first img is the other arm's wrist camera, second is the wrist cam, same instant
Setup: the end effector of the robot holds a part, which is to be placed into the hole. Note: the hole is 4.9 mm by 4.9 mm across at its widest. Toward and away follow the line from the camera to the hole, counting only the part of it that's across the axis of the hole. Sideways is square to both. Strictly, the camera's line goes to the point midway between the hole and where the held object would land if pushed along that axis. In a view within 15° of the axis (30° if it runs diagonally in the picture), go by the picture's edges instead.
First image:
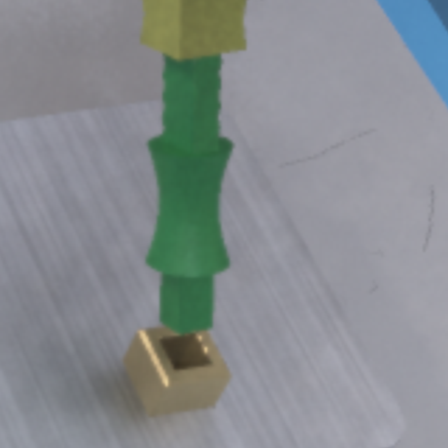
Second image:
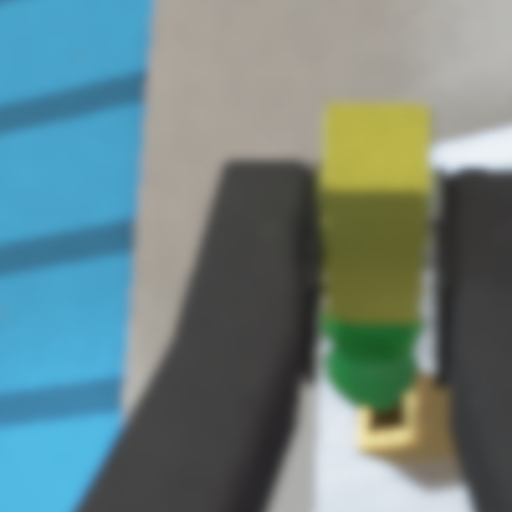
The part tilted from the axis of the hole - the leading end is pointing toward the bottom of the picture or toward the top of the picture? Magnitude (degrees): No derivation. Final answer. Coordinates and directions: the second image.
16 degrees down

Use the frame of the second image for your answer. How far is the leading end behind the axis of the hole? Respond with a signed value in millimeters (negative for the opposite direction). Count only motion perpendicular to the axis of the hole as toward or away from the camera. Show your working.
The second image: leading end at (371, 389), hole at (386, 410)
The first image: leading end at (186, 325), hole at (185, 350)
Let g be the gap along the axis, d the offset away from the second image's camera, and s the offset downward in the second image
s ≈ -1.3 mm
In the second image it looks 2.4 mm out along the axis: 0.59 g + 0.81 d = 2.4
In the first image it looks 2.7 mm out along the axis: 0.65 g - 0.73 d + 0.23 s = 2.7
Solving: g = 4.4 mm, d = -0.2 mm
Answer: -0.2

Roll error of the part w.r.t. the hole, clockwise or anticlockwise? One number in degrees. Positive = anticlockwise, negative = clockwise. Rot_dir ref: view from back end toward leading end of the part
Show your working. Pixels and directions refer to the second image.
Across its leading end, its midline runs from (351, 389) to (391, 390)
Matched to the hole, that would run from (351, 389) to (391, 390)
So it's rolled about 0°
Answer: 0

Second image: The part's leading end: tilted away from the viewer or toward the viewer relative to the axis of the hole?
away

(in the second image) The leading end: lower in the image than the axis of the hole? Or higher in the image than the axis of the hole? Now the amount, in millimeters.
1.3 mm higher
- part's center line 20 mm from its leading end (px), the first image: (189, 168)
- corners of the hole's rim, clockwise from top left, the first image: (159, 337), (195, 332), (212, 363), (175, 369)
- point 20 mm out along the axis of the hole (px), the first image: (240, 250)
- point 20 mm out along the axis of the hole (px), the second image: (282, 363)
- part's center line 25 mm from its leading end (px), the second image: (373, 314)
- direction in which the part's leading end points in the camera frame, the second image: [0.00, 0.40, 0.91]
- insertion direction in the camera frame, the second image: [0.55, 0.34, 0.76]
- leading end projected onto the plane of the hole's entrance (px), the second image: (393, 399)
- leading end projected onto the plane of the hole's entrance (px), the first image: (174, 346)
